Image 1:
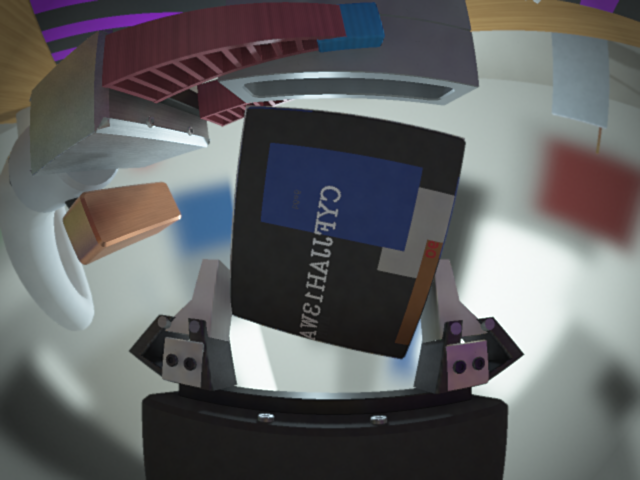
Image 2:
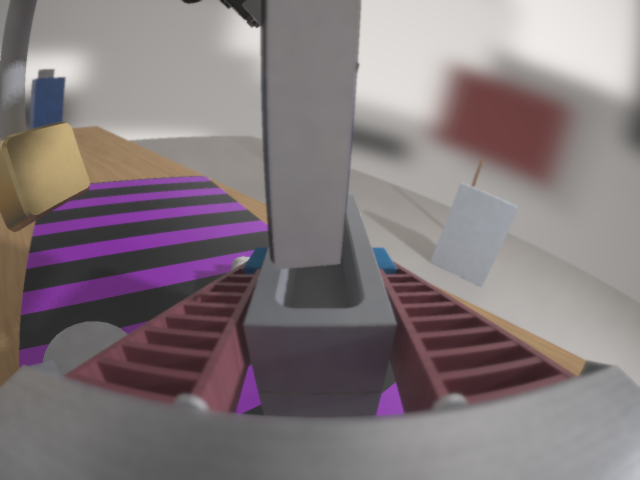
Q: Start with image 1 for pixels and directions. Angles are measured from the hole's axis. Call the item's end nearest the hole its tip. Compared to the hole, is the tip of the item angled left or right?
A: Right.

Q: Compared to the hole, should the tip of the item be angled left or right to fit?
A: Left.

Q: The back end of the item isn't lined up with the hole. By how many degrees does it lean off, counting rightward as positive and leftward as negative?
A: -10°

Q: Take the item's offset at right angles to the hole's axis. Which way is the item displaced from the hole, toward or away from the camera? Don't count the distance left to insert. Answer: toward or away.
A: toward

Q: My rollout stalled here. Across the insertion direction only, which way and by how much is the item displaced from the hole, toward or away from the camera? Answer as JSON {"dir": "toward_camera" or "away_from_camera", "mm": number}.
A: {"dir": "toward_camera", "mm": 9.7}

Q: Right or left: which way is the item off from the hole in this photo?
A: It's off to the right.
